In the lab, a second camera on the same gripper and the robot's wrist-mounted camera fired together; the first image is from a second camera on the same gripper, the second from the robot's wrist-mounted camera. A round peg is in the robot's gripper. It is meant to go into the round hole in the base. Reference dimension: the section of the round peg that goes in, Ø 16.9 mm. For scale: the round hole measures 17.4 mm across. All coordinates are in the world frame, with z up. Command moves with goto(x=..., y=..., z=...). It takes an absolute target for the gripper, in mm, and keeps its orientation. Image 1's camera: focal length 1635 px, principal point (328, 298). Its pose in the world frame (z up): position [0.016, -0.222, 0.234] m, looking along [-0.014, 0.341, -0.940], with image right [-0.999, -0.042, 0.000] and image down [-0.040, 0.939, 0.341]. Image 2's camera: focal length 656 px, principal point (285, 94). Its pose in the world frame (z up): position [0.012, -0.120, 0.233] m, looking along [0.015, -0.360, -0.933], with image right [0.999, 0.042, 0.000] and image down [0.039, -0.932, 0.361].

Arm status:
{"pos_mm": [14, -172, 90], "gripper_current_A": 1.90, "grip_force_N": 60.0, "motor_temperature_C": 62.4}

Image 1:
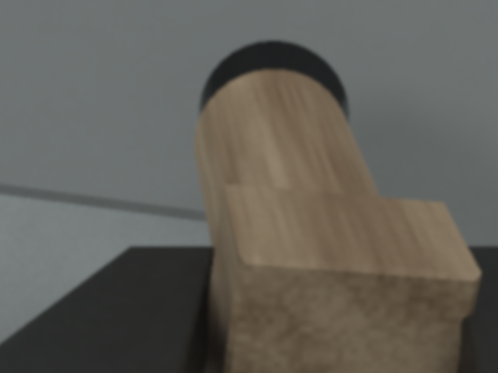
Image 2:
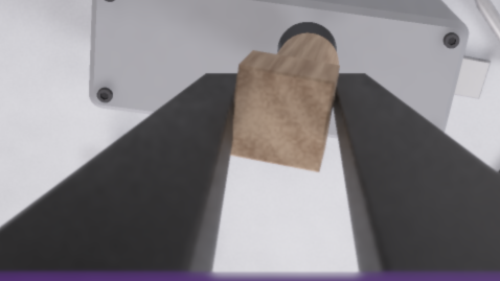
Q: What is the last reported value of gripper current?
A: 1.90 A
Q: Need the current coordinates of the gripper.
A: [14, -172, 90]
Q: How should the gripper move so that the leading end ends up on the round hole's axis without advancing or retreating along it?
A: goto(x=14, y=-172, z=90)
